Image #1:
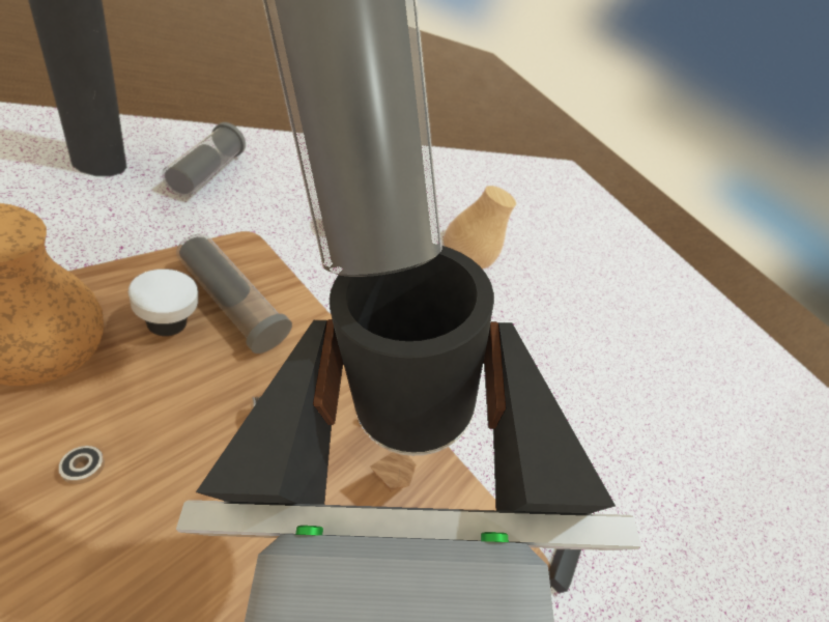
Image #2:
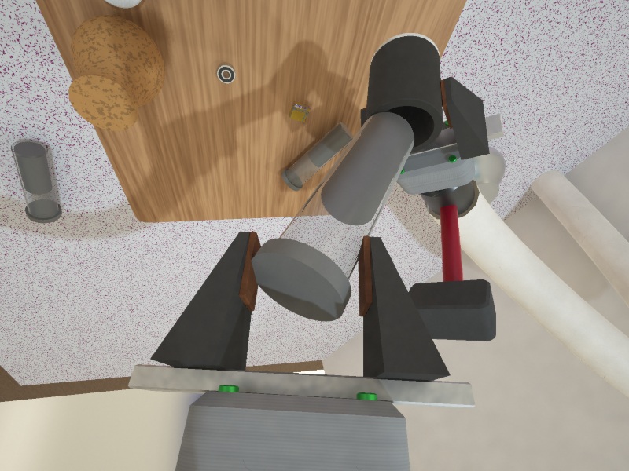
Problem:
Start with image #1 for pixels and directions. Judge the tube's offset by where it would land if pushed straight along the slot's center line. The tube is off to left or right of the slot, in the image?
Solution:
Left

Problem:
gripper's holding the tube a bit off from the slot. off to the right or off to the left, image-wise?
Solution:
to the left

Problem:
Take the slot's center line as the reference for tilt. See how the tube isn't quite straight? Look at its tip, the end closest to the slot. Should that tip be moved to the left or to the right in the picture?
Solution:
Left

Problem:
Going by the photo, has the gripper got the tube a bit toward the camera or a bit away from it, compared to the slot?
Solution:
A bit away from the camera, 4.8 mm.

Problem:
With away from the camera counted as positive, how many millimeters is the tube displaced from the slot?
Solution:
4.8 mm

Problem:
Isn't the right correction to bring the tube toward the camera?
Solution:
Yes

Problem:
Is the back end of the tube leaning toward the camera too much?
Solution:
No

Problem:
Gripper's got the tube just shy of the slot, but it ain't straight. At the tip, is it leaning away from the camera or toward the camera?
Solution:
Toward
